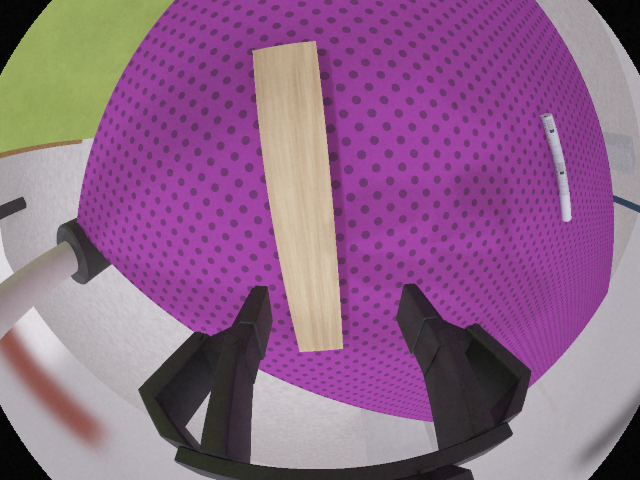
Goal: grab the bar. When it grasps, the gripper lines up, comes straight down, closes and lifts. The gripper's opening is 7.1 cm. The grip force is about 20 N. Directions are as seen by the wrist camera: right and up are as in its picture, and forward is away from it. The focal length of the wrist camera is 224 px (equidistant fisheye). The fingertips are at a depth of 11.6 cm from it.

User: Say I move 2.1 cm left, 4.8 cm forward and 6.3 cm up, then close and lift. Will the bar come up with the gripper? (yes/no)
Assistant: yes
